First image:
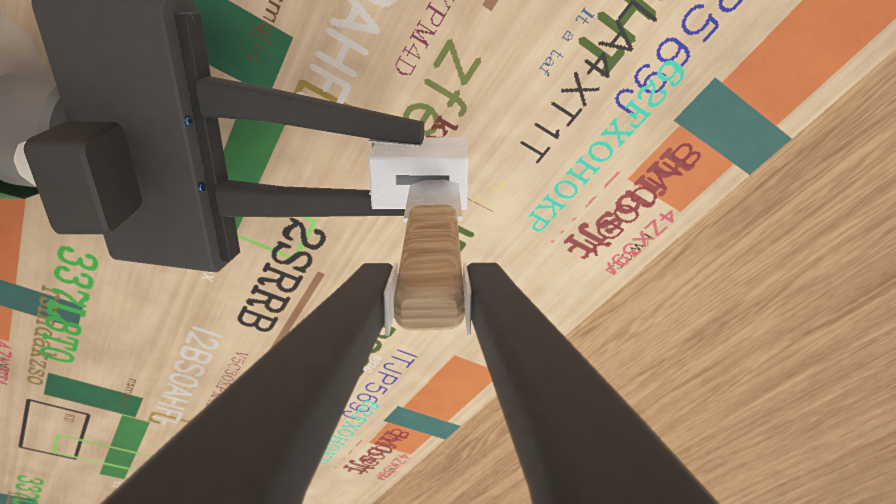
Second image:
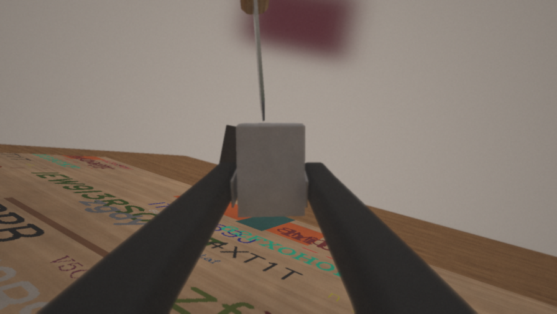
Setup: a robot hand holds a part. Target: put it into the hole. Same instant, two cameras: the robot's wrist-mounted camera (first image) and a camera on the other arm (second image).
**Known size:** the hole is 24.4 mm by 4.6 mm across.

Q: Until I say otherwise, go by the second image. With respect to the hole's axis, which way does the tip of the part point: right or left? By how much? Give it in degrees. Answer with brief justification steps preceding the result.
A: Tip at (263, 120)
50 mm back along its center line: (254, 6)
If it were straight, that would be at (262, 4)
The difference has a component of 7.3 px left
At about 2.3 px/mm, that's 7.3 / 2.3 = 3.2 mm
Its back end leans asin(3.2 / 50) = 4° that way, so its tip points right
Final answer: 4° right
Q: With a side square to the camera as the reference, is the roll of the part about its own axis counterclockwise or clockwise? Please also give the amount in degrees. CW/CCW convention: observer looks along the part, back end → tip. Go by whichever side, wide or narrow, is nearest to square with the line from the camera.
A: 2° counterclockwise
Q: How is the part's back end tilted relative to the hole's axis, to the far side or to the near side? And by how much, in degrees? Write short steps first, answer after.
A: Tip at (263, 120)
50 mm back along its center line: (254, 6)
If it were straight, that would be at (262, 4)
The difference has a component of 1.3 px to the far side
At about 0.85 px/mm, that's 1.3 / 0.85 = 1.5 mm
Its back end leans asin(1.5 / 50) = 2° that way, so its tip points to the near side
Final answer: 2° to the far side
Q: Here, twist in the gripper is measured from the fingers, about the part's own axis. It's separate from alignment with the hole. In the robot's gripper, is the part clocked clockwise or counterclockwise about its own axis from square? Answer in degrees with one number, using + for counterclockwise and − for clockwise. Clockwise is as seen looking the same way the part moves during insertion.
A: +2
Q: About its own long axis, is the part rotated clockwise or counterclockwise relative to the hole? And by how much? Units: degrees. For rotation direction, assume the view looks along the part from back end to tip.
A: 2° counterclockwise
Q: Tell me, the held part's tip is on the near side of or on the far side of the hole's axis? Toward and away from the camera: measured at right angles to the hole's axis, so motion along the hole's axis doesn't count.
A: far side
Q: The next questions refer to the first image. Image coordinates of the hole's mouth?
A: (422, 180)
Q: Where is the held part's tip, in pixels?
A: (434, 180)
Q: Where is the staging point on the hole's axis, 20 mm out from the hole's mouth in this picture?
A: (419, 196)
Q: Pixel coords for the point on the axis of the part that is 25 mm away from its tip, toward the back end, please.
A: (433, 198)
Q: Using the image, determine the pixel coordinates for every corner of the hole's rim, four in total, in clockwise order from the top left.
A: (395, 175), (449, 175), (449, 185), (395, 185)
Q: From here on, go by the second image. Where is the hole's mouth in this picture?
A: (264, 123)
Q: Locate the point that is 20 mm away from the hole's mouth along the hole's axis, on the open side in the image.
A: (263, 76)
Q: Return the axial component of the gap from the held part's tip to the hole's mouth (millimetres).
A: 1.0
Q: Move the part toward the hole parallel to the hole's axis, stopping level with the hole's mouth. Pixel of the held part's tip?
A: (263, 123)
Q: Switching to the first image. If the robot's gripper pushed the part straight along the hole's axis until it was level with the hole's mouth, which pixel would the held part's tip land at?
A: (434, 179)
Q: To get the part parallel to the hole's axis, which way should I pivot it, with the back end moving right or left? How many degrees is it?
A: 1° left
